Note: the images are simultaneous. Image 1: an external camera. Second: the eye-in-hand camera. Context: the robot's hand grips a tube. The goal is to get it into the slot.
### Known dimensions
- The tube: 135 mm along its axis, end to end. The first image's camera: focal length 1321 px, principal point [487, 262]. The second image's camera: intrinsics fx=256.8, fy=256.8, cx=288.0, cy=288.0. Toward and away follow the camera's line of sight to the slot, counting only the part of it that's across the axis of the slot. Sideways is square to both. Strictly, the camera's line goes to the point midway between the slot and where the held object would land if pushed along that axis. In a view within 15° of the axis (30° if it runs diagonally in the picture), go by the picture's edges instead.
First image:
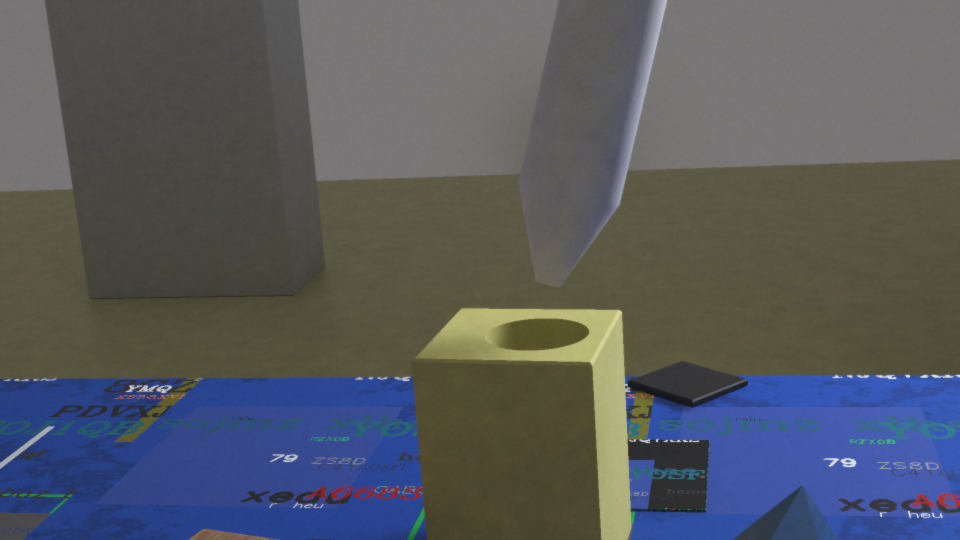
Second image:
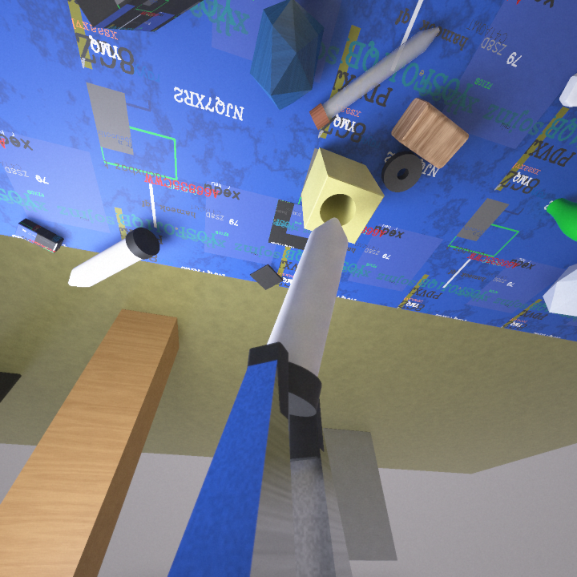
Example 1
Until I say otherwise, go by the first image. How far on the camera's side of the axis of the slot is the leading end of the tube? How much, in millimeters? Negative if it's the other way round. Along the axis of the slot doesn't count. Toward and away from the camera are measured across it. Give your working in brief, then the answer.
The first image: tip at [548, 283], slot at [536, 333]
The second image: tip at [334, 221], slot at [337, 211]
Let g be the gap along the axis, d the offset away from the first image's camera, and s the offset to the right in the first image
s ≈ 3.8 mm
In the first image it looks 13.3 mm out along the axis: 0.95 g + 0.3 d = 13.3
In the second image it looks 6.5 mm out along the axis: 0.48 g + 0.78 d - 0.4 s = 6.5
Solving: g = 13.3 mm, d = 2.1 mm
Answer: -2.1
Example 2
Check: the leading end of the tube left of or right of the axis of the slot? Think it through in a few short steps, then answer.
Tip at [548, 283], slot at [536, 333]
Gap along the axis ≈ 13.3 mm
Pushed straight in, it lands at [551, 330]
Its miss has a component of 14.2 px right
Scale that way ≈ 3.72 px/mm
Offset = 14.2 / 3.72 = 3.8 mm
Answer: right
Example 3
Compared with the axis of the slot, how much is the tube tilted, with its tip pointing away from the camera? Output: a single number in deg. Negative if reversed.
-8
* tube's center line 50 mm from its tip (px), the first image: [590, 98]
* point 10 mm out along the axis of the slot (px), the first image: [534, 298]
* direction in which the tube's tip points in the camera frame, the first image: [-0.21, 0.97, 0.12]
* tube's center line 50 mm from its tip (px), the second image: [320, 266]
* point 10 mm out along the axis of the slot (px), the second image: [339, 217]
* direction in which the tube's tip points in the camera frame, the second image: [0.29, -0.74, 0.61]
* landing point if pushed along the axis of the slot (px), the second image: [332, 213]
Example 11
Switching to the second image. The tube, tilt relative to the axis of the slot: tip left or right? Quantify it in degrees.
right, 18°
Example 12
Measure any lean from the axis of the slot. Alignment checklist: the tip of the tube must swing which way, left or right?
left
